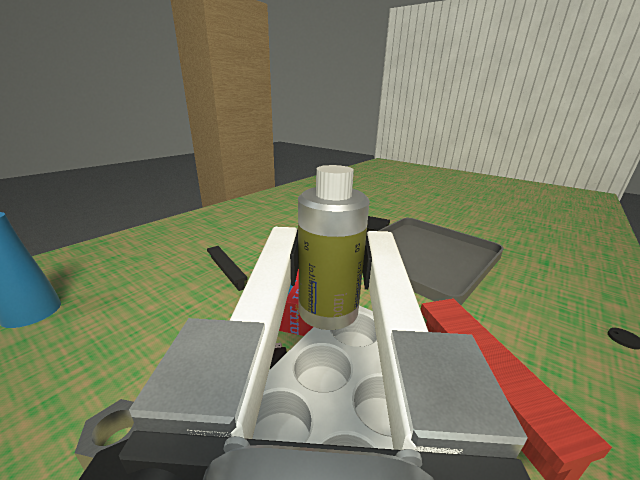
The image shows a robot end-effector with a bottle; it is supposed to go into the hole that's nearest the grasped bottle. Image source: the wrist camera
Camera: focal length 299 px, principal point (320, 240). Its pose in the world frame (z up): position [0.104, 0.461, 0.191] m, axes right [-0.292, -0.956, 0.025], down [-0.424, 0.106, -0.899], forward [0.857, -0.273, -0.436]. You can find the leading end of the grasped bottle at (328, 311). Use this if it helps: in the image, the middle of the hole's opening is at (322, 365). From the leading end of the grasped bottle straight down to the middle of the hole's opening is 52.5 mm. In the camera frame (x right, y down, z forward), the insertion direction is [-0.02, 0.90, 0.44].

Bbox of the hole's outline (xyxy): [294, 344, 350, 390]
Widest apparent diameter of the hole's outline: 57 px
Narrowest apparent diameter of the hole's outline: 46 px
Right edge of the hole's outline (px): (351, 367)
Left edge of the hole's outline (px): (294, 363)
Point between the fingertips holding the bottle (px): (331, 242)
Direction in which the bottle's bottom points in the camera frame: [-0.02, 0.90, 0.44]
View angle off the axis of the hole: 41°
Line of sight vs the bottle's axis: 51°
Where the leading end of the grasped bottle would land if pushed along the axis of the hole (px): (325, 376)

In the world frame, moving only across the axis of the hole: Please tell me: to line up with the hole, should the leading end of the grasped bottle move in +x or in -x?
+x

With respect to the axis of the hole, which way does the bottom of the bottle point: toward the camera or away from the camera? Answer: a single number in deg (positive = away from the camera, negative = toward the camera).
0

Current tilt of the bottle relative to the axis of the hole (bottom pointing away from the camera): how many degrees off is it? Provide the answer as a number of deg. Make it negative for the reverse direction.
0

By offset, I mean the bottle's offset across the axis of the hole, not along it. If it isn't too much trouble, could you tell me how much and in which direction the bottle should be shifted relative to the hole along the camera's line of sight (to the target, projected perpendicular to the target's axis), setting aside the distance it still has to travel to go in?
8.6 mm away from the camera

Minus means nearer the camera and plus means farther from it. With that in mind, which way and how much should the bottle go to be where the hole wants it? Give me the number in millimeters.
+8.6 mm

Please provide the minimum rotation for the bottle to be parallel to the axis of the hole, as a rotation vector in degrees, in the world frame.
[0, 0, 0]

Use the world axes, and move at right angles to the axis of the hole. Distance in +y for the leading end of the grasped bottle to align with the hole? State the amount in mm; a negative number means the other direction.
-1.0

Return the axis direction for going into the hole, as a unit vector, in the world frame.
[0.00, 0.00, -1.00]

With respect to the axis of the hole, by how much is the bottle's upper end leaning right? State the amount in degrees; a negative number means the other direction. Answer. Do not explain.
0

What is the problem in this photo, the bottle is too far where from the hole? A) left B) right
B
